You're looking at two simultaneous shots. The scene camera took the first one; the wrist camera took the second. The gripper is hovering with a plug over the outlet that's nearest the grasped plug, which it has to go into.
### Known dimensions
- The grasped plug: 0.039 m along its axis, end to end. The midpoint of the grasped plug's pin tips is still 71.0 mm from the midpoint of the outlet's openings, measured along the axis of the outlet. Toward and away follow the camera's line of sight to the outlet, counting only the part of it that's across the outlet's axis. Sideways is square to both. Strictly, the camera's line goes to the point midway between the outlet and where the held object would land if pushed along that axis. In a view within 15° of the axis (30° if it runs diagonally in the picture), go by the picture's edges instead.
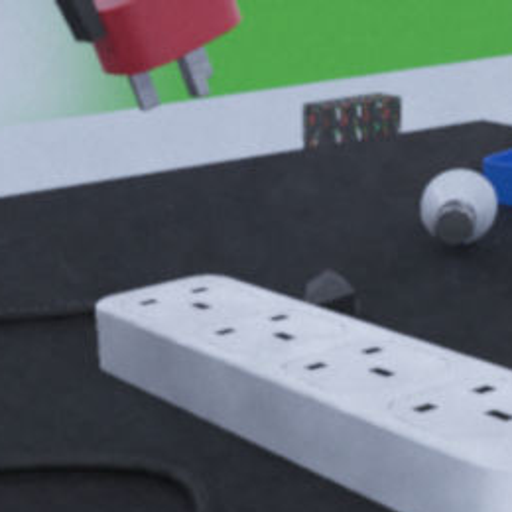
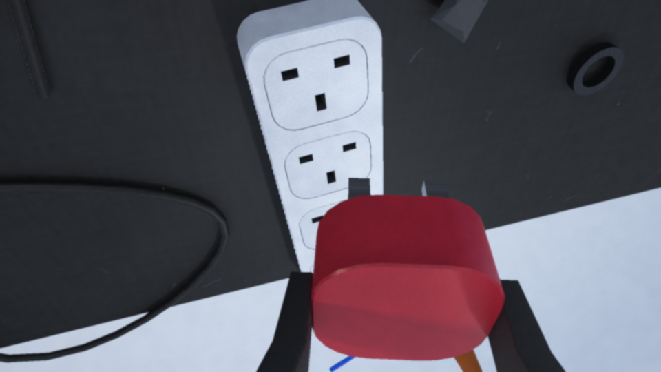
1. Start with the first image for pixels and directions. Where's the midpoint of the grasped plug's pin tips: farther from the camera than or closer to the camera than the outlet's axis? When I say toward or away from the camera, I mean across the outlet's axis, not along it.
farther
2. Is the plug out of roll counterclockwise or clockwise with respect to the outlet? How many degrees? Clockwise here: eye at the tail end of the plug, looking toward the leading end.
clockwise, 7°
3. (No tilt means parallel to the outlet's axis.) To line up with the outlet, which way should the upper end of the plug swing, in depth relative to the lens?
Away from the lens
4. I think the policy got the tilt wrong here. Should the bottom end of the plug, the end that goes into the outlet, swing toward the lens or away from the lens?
toward
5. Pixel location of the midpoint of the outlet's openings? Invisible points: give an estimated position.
[189, 301]
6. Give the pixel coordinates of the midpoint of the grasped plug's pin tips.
[190, 94]
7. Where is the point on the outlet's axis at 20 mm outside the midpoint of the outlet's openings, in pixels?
[186, 246]
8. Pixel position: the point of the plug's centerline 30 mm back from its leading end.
[157, 8]
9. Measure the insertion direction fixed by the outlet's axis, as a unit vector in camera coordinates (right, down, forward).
[0.07, 0.92, 0.39]
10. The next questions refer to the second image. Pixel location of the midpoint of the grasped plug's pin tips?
[392, 205]
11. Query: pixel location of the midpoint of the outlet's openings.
[318, 87]
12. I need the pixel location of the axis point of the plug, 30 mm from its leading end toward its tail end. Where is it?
[400, 287]
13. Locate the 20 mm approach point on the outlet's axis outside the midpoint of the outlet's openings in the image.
[332, 114]
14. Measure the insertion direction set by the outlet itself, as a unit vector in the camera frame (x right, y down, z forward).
[-0.28, -0.69, 0.67]
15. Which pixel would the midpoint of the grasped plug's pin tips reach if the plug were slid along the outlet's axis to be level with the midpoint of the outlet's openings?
[328, 85]
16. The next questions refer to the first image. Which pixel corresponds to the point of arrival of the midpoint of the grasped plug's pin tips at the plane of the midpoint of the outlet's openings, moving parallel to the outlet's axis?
[199, 299]
